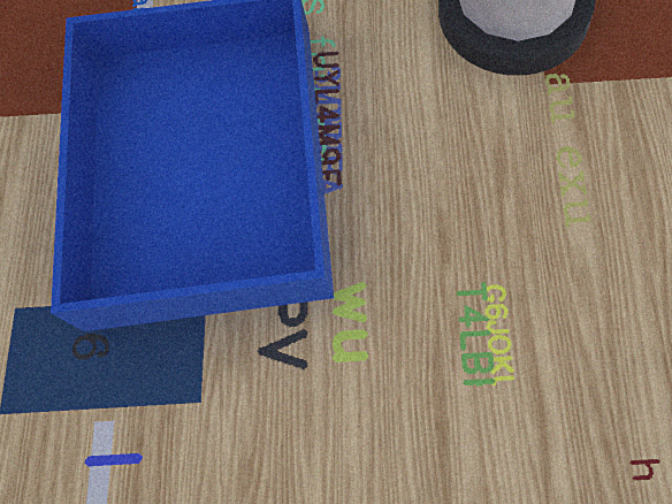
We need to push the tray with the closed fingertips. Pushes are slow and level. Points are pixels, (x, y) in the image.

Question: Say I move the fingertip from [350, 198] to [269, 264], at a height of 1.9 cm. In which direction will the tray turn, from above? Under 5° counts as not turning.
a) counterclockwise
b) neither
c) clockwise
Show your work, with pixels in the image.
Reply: In the image, it goes mostly left.
The center of mass is at [199, 159]. Projected to the push's height, it's at [195, 152].
The push's line passes below the center of mass.
Pushing left, below the center of mass, turns it clockwise.
Answer: c
